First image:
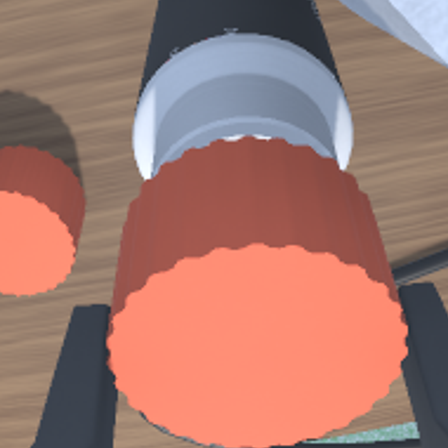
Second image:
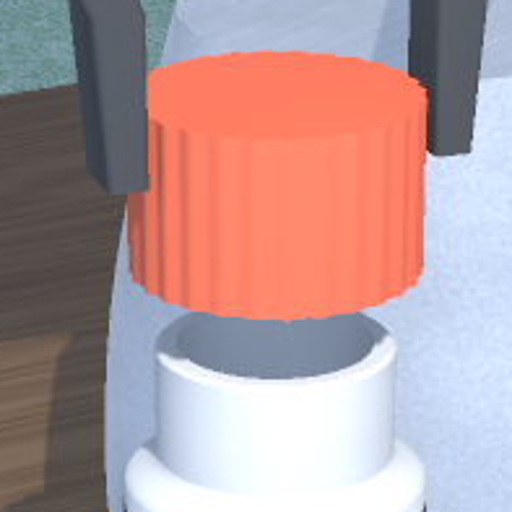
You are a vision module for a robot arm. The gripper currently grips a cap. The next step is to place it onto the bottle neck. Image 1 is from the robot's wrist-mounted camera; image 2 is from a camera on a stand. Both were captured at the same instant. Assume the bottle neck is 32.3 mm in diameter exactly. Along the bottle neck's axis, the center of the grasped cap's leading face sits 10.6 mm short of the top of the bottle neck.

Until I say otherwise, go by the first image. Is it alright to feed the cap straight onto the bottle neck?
Yes. It's lined up and straight, so push it straight on.
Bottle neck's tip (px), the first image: (247, 204)
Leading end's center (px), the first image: (250, 245)
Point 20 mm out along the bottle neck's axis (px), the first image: (252, 287)
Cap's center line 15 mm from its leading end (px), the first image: (255, 314)
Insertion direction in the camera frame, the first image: [-0.10, -0.51, 0.85]
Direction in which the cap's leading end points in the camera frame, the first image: [-0.10, -0.51, 0.85]
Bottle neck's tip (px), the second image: (275, 340)
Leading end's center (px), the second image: (275, 266)
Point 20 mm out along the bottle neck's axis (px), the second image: (275, 198)
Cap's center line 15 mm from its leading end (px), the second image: (276, 157)
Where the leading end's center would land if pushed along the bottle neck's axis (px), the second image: (275, 340)
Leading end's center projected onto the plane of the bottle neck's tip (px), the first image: (247, 204)
